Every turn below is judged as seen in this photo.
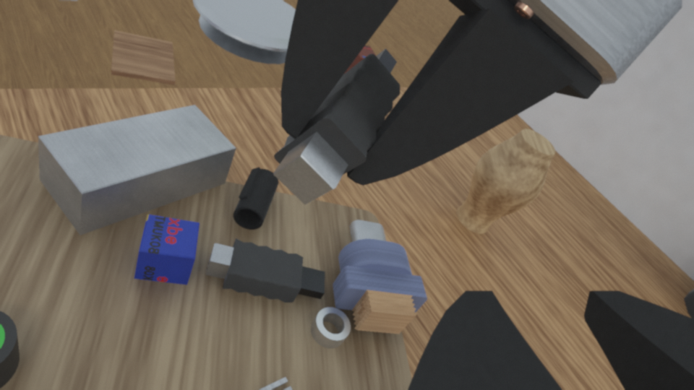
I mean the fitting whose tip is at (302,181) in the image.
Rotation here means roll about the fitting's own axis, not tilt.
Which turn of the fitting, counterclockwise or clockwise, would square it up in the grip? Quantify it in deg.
counterclockwise, 12°

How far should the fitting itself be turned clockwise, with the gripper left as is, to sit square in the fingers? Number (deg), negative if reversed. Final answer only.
-12
